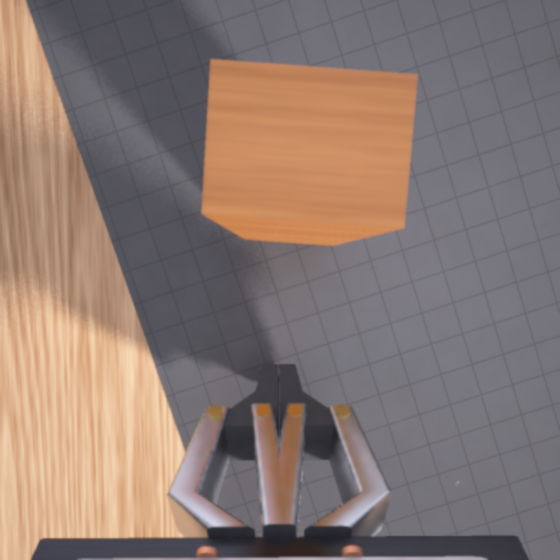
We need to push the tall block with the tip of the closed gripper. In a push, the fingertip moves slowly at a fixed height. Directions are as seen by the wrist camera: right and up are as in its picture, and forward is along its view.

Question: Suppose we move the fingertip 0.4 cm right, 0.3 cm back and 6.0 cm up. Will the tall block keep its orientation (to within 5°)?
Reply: Yes.

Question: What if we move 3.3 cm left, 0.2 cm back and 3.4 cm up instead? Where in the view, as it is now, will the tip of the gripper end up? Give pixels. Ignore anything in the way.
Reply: (191, 295)

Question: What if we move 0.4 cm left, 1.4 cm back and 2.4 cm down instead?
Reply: (267, 460)

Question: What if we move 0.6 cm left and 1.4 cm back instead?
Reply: (261, 392)

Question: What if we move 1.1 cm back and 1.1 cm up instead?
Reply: (278, 358)

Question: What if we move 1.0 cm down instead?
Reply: (279, 406)
